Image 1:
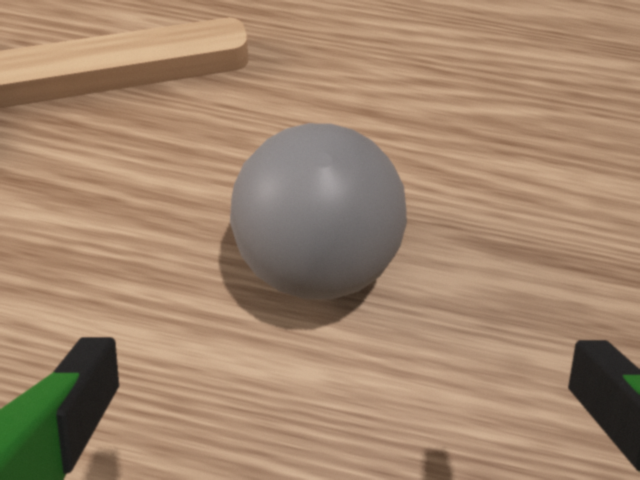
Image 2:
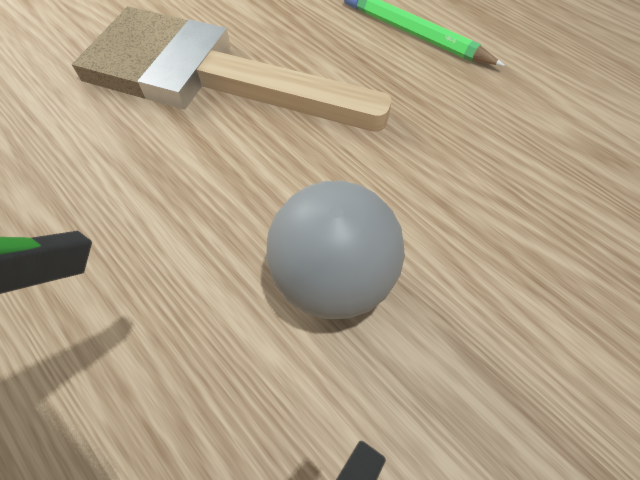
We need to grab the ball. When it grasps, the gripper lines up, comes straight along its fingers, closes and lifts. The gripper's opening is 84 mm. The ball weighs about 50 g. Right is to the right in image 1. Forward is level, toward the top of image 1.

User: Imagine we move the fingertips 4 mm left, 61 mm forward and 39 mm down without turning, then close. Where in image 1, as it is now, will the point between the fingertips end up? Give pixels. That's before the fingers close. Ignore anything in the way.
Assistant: (319, 199)

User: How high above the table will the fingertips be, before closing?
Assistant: 37 mm

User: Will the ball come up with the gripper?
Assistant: Yes.

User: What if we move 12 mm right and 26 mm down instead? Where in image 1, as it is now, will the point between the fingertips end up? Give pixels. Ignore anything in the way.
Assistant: (392, 397)

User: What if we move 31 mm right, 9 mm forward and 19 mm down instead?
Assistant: (477, 350)

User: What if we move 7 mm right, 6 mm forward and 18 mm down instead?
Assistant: (374, 361)

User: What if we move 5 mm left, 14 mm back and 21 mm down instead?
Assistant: (318, 458)

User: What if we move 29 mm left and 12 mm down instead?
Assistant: (201, 378)

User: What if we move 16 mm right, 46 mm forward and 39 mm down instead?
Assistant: (387, 242)
